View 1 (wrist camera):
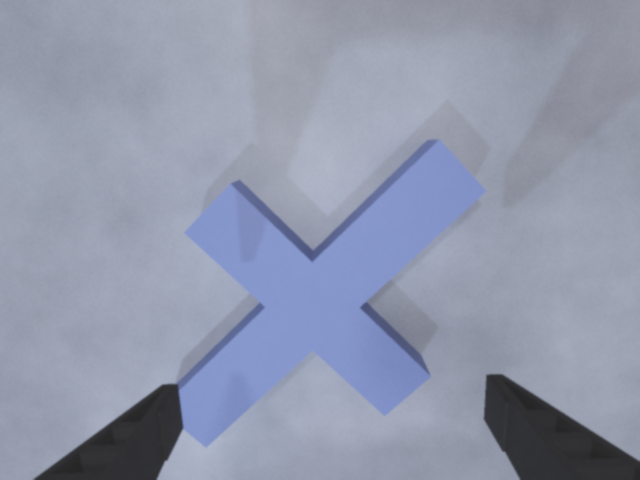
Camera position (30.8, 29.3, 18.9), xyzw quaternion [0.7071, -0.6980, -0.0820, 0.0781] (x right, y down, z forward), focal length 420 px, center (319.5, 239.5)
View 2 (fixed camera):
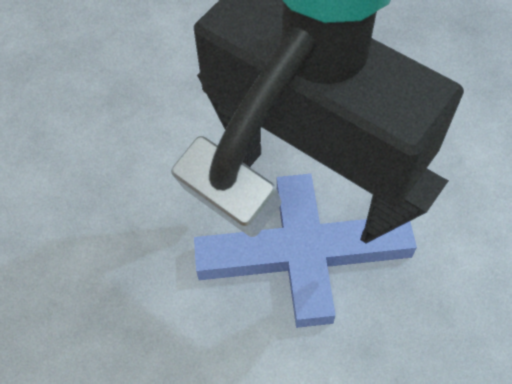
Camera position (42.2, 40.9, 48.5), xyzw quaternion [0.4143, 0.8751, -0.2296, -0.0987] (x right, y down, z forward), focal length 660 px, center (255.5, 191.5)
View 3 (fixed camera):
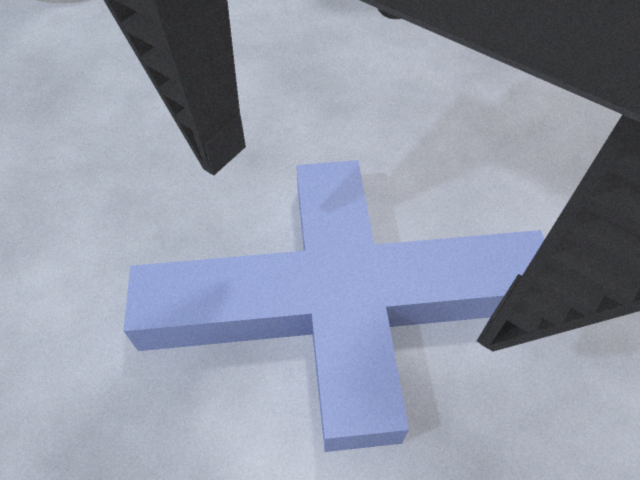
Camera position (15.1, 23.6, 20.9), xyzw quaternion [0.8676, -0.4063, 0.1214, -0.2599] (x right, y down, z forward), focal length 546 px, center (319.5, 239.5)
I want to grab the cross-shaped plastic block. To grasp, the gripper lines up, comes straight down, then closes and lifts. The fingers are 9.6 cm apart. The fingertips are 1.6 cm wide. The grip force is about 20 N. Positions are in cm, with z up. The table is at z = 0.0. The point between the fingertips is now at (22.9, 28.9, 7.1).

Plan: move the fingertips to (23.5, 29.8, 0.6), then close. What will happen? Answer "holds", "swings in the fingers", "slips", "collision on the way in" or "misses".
holds

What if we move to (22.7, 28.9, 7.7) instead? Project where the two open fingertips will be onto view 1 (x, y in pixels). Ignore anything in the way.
(174, 421) and (491, 412)
